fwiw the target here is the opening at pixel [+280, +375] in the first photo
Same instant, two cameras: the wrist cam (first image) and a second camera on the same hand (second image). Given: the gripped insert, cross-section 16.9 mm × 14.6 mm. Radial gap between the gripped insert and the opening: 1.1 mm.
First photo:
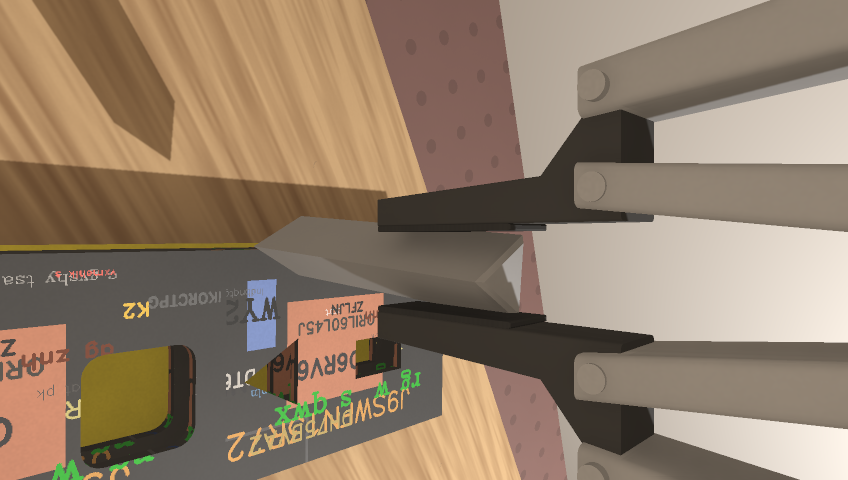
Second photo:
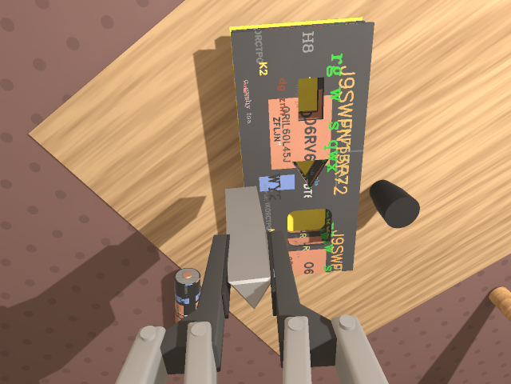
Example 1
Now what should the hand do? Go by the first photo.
Swing the gripped insert's back end 3° up in the image, pivoting on its tip. Move the gripped insert 36.4 mm down in the image and 17.0 mm away from the camera. Then guide it straight in.
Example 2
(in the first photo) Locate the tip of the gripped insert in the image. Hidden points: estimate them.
(283, 245)
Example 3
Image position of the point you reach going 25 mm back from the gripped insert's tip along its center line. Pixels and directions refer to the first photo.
(340, 254)
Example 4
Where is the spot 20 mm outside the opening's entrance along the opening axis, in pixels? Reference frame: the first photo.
(320, 388)
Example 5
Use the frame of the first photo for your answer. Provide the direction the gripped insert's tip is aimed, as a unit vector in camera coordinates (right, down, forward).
[-0.74, -0.08, 0.67]
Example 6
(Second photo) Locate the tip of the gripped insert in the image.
(241, 194)
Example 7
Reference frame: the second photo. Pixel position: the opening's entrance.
(310, 170)
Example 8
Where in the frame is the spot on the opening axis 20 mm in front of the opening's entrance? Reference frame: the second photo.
(316, 186)
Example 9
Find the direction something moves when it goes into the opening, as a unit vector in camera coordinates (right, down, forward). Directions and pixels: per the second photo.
[-0.03, -0.47, 0.88]
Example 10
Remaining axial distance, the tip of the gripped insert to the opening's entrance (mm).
10.9 mm
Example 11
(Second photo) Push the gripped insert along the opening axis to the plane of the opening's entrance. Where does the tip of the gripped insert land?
(241, 185)
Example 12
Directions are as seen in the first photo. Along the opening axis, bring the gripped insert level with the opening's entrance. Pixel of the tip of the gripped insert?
(262, 244)
